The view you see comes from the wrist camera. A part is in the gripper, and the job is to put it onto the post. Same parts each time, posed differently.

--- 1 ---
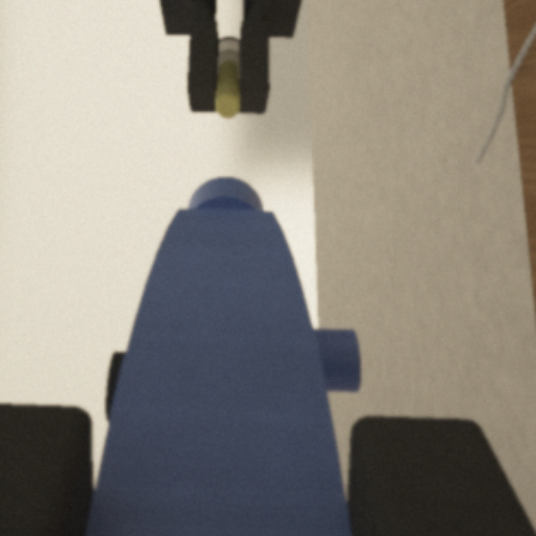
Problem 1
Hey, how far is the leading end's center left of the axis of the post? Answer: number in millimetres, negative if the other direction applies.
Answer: 0
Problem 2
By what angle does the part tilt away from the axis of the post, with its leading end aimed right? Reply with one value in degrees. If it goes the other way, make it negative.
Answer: 0
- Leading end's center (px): (225, 212)

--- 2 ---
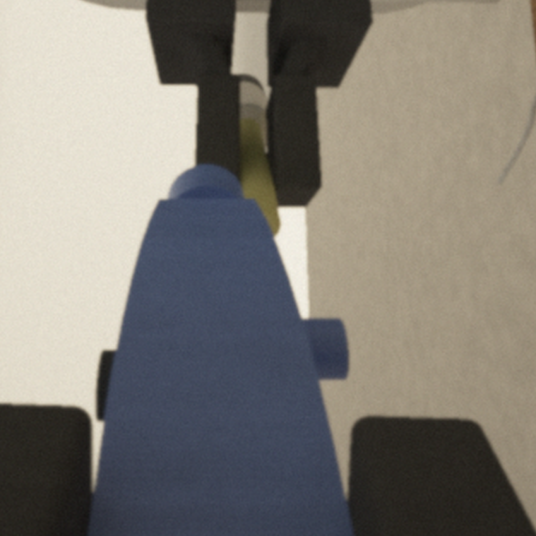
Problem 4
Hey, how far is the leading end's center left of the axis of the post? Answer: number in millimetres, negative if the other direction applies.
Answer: 9
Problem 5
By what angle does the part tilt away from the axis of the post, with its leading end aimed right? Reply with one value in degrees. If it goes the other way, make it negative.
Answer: -2
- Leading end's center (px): (205, 200)

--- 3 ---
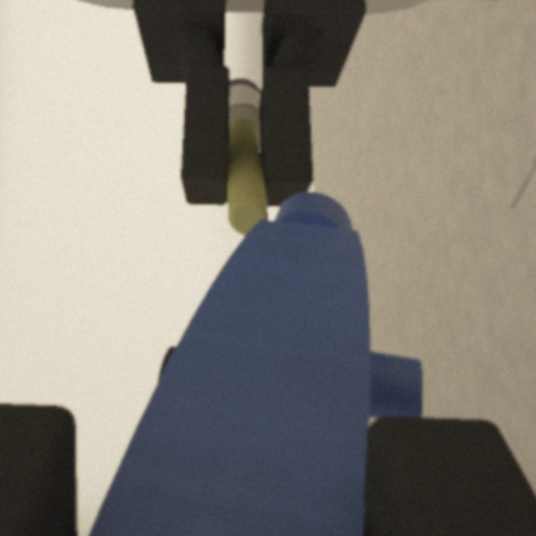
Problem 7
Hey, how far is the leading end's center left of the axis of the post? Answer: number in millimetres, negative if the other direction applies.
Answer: -9
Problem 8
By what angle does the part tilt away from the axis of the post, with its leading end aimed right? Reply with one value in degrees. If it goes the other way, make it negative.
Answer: 13
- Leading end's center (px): (313, 228)

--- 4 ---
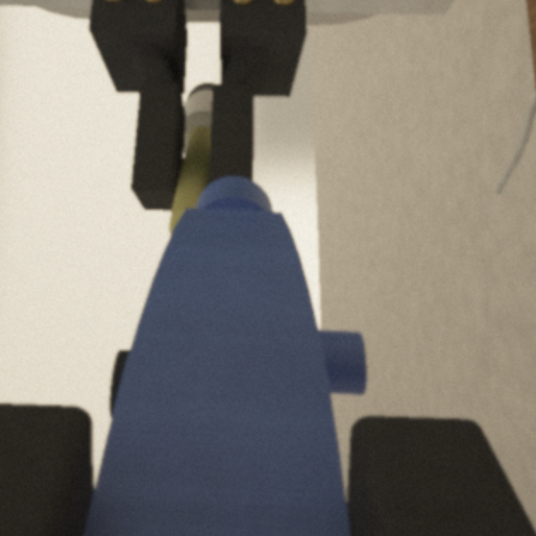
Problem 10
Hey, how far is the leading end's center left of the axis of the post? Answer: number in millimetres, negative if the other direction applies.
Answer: -7
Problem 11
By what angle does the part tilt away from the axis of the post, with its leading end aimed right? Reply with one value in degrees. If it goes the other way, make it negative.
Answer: 1
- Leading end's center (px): (234, 212)

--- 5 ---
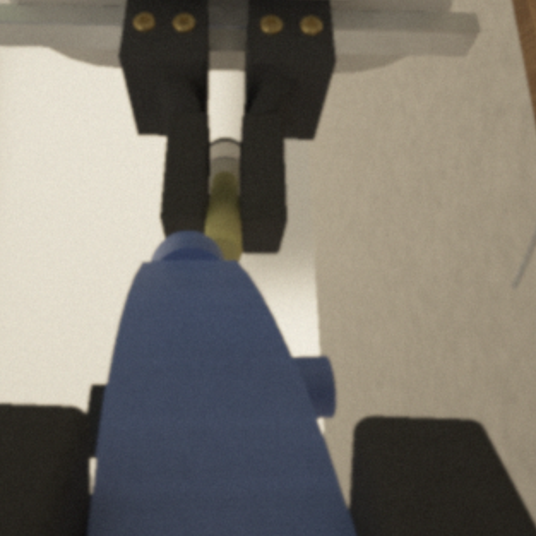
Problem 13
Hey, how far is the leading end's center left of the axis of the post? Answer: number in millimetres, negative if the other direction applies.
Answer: 5
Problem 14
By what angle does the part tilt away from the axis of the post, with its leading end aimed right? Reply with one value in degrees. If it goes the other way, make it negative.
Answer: -6
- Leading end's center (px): (187, 269)

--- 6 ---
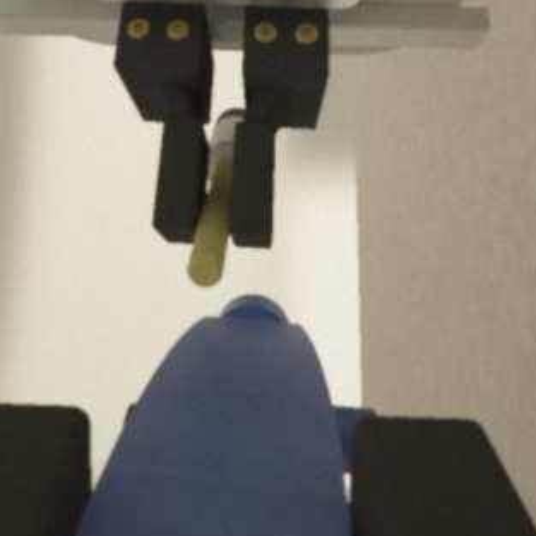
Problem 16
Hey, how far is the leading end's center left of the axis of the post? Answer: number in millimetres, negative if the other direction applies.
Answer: -9
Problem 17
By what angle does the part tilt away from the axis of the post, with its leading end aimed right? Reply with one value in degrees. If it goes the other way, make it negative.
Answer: 3
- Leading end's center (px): (253, 334)

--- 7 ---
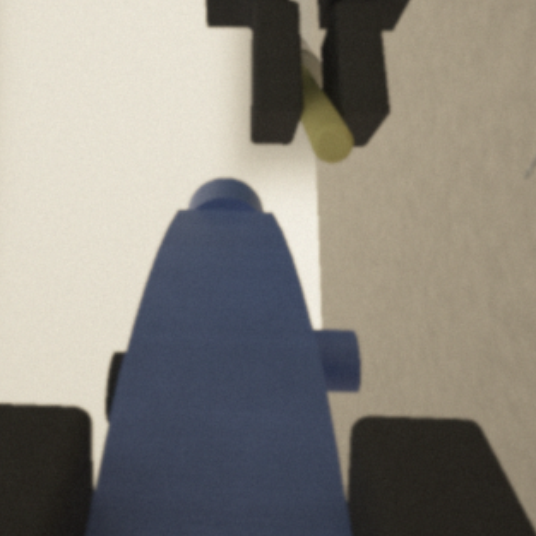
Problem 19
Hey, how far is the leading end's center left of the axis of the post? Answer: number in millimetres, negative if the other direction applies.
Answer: 18
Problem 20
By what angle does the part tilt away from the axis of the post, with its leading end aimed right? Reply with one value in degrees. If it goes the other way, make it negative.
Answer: 0
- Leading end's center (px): (225, 213)

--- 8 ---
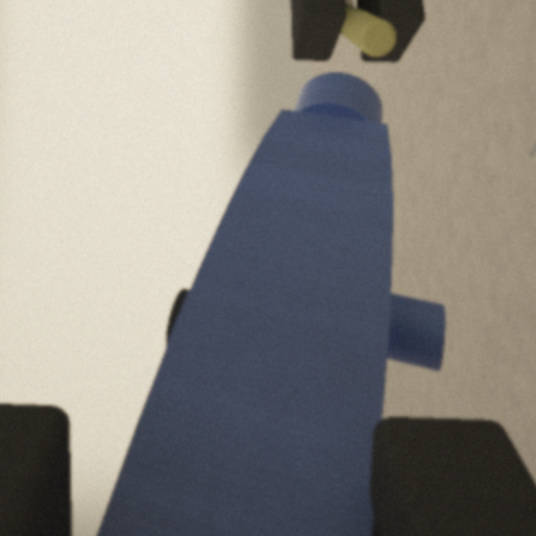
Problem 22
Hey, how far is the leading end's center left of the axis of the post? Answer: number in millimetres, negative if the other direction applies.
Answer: 9
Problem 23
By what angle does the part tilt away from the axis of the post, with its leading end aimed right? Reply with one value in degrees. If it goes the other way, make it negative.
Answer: 16
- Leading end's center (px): (339, 107)
